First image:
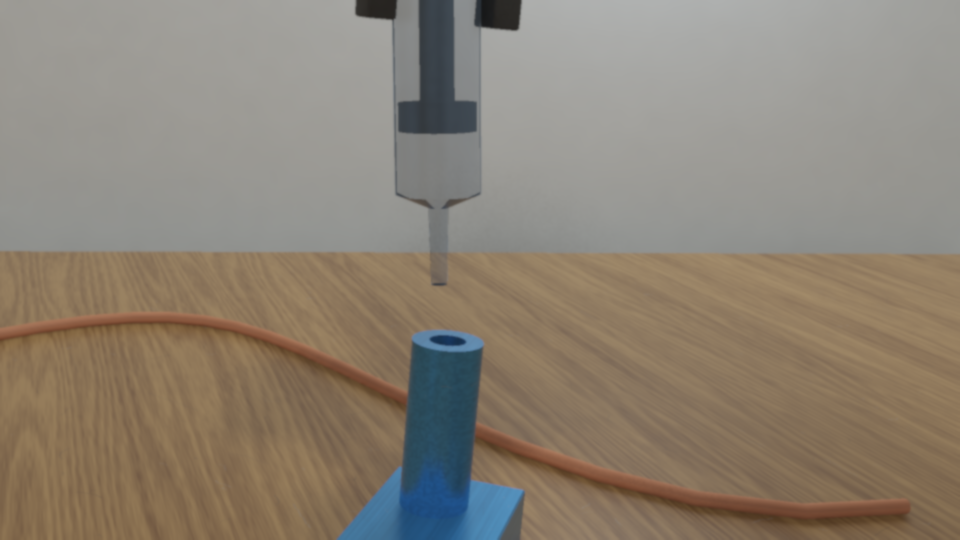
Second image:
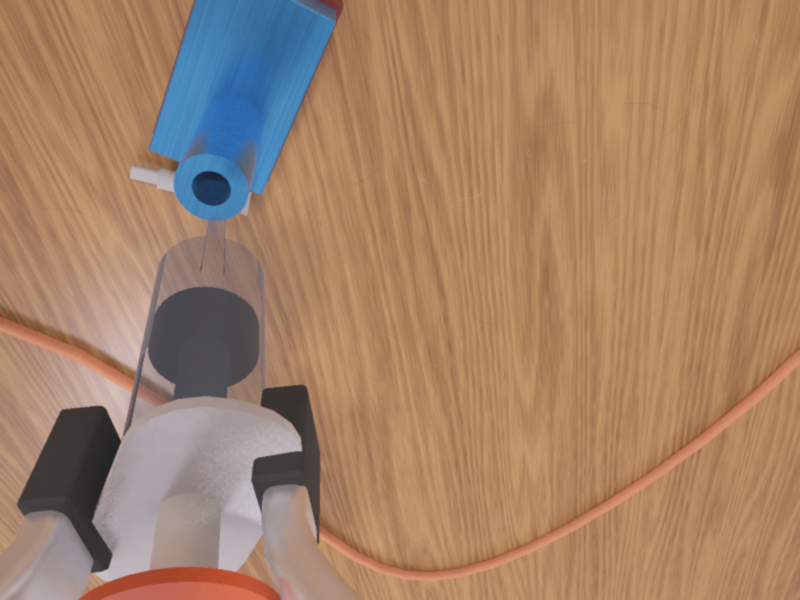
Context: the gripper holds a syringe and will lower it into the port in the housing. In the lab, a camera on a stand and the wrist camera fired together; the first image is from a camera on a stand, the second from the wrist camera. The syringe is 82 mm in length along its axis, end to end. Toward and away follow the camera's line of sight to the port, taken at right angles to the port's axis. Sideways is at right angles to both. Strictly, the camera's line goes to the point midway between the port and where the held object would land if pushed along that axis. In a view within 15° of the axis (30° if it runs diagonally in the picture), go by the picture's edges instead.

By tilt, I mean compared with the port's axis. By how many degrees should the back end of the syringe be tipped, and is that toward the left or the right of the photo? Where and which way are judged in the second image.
5°, toward the left.
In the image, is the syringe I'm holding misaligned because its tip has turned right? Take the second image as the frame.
No
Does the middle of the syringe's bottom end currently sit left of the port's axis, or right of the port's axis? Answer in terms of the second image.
Right
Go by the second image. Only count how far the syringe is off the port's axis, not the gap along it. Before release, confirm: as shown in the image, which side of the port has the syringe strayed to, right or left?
Right
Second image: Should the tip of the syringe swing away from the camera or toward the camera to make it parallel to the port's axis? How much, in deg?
0°
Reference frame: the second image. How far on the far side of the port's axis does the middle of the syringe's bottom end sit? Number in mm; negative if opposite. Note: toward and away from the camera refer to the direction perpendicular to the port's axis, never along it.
0
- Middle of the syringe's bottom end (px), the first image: [439, 284]
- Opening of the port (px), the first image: [447, 340]
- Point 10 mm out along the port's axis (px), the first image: [451, 295]
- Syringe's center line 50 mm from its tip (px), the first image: [436, 45]
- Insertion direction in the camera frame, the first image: [-0.09, 0.97, 0.22]
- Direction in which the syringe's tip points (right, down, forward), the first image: [0.00, 0.98, 0.20]
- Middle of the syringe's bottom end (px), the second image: [217, 222]
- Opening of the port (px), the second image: [211, 188]
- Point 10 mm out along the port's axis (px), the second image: [203, 210]
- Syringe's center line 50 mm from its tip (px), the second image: [199, 408]
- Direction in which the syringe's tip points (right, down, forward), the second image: [-0.17, -0.62, 0.77]
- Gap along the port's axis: 12 mm
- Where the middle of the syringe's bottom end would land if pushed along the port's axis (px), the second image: [225, 195]
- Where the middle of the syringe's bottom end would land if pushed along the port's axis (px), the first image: [434, 337]
